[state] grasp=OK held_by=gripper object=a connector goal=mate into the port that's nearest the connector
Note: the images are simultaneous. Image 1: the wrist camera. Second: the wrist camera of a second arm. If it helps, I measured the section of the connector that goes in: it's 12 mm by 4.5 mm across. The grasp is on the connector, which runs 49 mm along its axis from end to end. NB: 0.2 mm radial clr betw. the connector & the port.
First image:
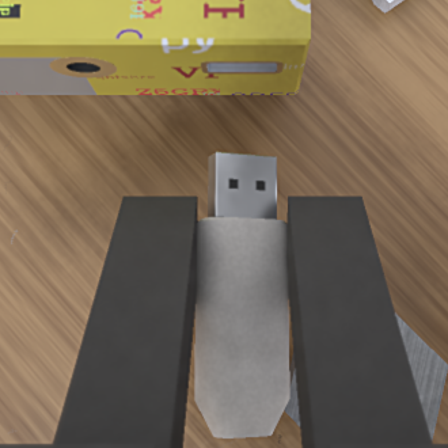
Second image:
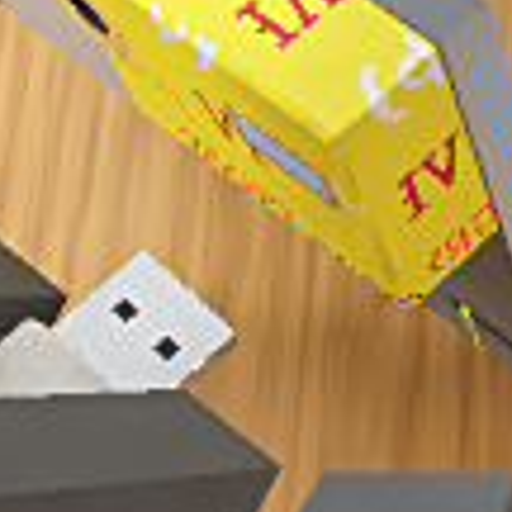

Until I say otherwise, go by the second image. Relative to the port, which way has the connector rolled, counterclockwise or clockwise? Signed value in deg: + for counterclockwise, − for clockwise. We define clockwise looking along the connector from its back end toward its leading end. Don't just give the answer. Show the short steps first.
Across its leading end, its midline runs from [146, 254] to [238, 338]
Matched to the port, that would run from [150, 263] to [234, 329]
So it's rolled about 21° clockwise
=> -21
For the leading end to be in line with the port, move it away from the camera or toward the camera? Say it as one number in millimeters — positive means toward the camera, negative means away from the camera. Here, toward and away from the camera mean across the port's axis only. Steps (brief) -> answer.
The second image: leading end at [192, 296], port at [282, 156]
The first image: leading end at [242, 156], port at [242, 67]
Let g be the gap along the axis, d the offset away from the second image's camera, and s the offset downward in the second image
s ≈ 4.3 mm
In the second image it looks 15.6 mm out along the axis: 0.97 g + 0.24 d = 15.6
In the first image it looks 0.1 mm across the axis (right is positive): -0.58 d + 0.82 s = 0.1
Solving: g = 14.6 mm, d = 5.9 mm
=> 5.9
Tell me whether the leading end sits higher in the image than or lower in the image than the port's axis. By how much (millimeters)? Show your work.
Leading end at [192, 296], port at [282, 156]
Gap along the axis ≈ 14.6 mm
Pushed straight in, it lands at [302, 198]
Its miss has a component of 45.4 px down in the image
Scale that way ≈ 10.53 px/mm
Offset = 45.4 / 10.53 = 4.3 mm
=> lower, 4.3 mm
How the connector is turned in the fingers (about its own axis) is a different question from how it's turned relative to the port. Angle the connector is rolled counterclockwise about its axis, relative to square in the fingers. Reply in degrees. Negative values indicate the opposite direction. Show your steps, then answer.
Across its leading end, its midline runs from [146, 254] to [238, 338]
Square in the fingers, that would run from [150, 263] to [234, 329]
So it's rolled about 21° clockwise
=> -21
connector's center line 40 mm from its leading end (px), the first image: [242, 380]
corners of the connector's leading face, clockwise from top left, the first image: [207, 156], [215, 151], [277, 156], [267, 160]
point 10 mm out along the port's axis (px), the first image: [242, 121]
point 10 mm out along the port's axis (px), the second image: [204, 223]
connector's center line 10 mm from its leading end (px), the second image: [113, 365]
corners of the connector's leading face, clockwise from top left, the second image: [144, 247], [237, 331], [238, 344], [147, 260]
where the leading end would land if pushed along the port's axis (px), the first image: [242, 79]
